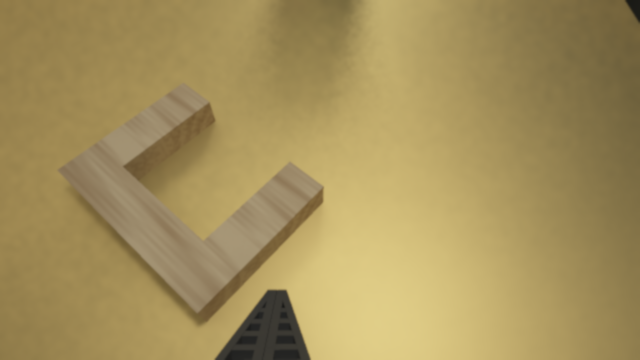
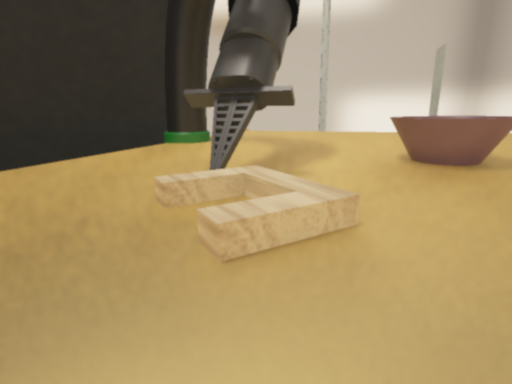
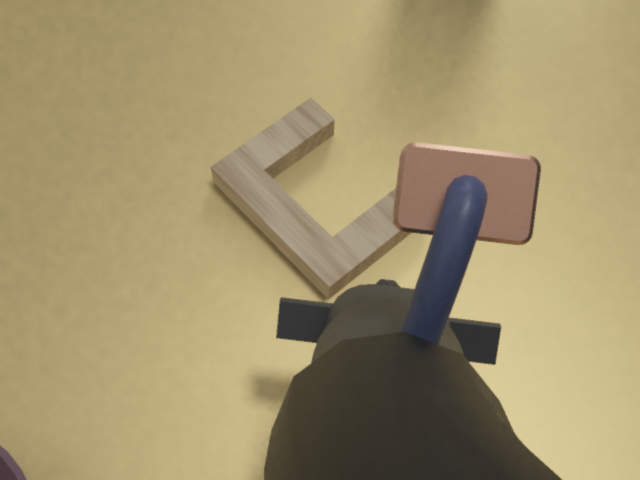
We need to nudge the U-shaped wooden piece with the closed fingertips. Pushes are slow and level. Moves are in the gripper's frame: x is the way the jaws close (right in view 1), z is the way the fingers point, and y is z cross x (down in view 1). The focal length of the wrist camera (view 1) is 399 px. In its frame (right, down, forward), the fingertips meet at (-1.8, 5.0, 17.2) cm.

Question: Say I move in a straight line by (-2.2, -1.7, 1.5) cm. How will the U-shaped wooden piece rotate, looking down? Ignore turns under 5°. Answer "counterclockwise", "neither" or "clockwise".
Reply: neither

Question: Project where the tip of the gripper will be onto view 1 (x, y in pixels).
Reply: (231, 248)
